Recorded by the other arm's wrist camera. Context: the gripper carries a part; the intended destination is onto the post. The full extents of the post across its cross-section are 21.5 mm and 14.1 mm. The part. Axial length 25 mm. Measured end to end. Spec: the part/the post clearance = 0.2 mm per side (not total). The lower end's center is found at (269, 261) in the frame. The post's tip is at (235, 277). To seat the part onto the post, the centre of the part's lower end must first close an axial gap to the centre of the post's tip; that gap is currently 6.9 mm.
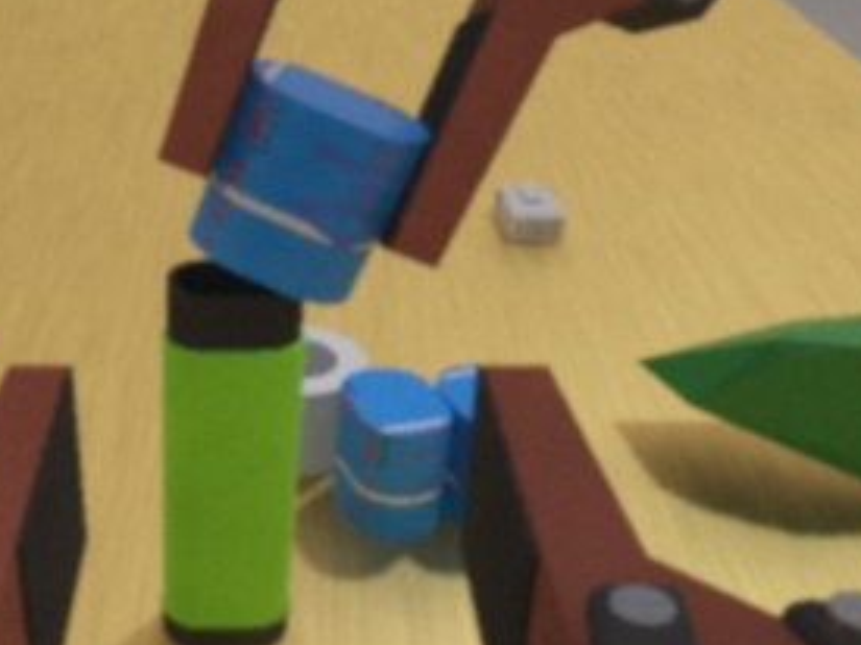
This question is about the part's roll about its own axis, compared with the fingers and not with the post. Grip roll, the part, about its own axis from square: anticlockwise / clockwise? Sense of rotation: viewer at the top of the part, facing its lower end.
clockwise
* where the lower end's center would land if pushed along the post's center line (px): (267, 303)
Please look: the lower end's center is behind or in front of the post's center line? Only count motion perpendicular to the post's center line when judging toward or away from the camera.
in front
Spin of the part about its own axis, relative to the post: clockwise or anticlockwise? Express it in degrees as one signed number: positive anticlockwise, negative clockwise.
-18.6
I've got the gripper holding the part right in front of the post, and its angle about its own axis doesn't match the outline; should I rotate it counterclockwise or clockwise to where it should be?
Rotate it 18.6° counterclockwise.
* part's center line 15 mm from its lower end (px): (310, 168)
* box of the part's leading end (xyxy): [186, 219, 350, 306]
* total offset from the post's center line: 10.0 mm
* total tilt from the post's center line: 19.8°
